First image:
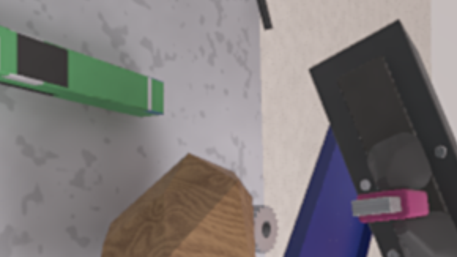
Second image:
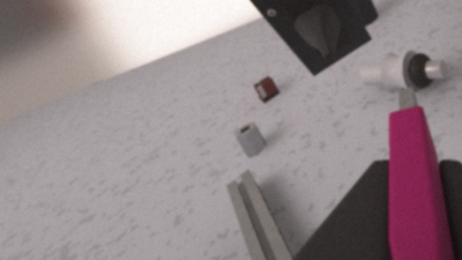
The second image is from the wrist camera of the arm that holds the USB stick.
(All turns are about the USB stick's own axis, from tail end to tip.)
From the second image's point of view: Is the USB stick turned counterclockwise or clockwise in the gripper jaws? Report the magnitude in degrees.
16° counterclockwise
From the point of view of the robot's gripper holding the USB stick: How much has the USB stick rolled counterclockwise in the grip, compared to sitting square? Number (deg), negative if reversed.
16
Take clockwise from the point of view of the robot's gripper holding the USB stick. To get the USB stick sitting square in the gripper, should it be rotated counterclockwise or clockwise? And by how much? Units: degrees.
16° clockwise
